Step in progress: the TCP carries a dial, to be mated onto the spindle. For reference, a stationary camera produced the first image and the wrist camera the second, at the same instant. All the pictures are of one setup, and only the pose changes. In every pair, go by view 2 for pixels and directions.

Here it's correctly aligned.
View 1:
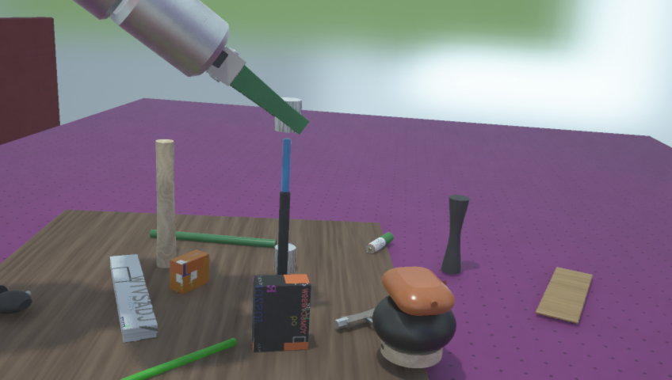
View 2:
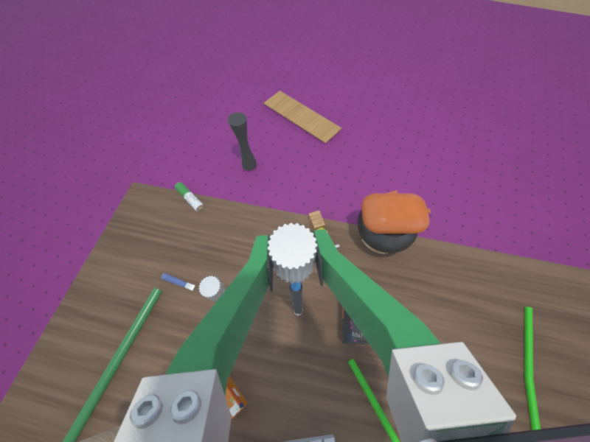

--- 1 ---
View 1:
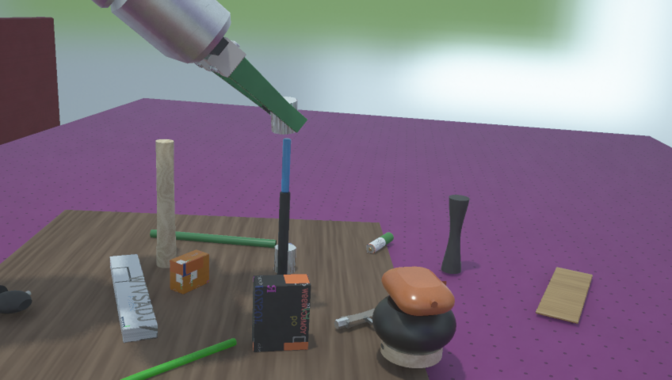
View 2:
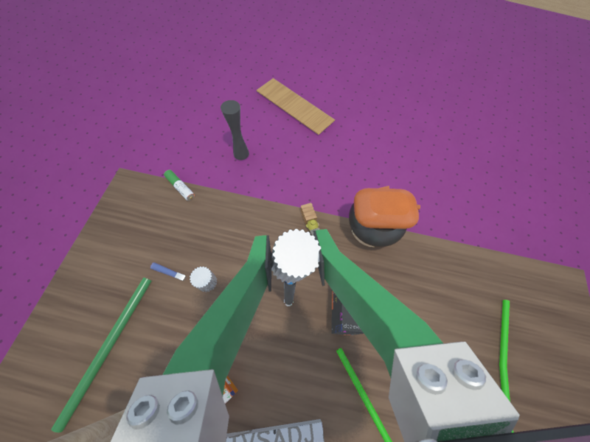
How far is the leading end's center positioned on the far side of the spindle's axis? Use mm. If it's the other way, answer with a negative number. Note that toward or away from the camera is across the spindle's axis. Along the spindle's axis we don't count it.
-1.7
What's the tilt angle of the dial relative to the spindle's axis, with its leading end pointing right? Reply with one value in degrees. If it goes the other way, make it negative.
-7
